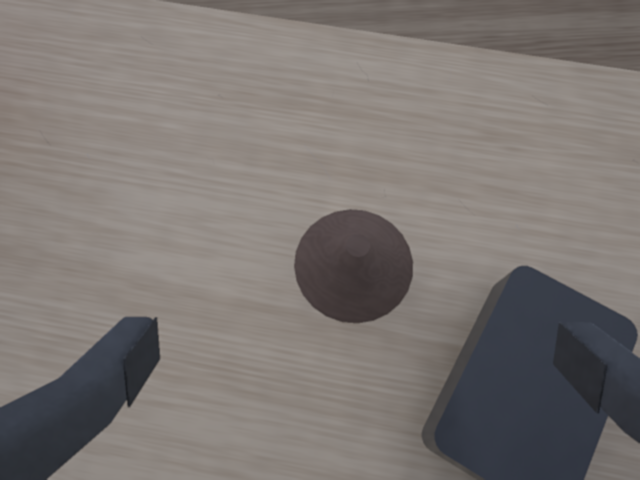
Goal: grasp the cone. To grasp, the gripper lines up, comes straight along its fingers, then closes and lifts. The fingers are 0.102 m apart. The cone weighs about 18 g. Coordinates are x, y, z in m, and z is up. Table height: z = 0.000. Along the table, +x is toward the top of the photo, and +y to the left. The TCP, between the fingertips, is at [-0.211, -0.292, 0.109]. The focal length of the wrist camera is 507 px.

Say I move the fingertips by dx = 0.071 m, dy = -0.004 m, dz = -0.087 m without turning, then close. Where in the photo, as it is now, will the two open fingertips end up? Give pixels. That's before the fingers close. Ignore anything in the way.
[239, 214] and [458, 217]

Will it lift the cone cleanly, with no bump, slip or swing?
No.
